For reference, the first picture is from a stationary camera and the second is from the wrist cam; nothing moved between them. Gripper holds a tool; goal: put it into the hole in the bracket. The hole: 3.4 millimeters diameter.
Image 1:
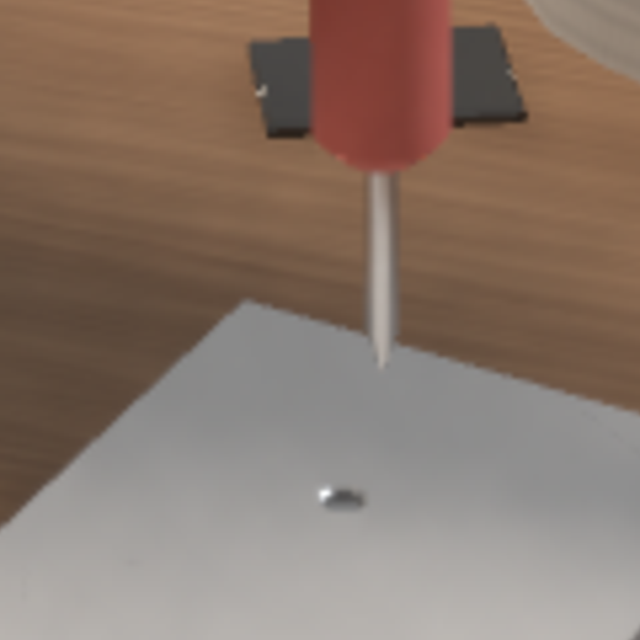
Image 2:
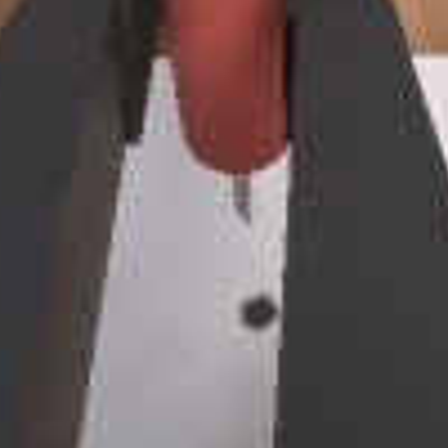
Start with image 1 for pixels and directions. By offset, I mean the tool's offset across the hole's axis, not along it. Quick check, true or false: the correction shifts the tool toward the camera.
False

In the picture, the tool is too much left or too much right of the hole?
Too much right

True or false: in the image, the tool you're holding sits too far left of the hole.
False
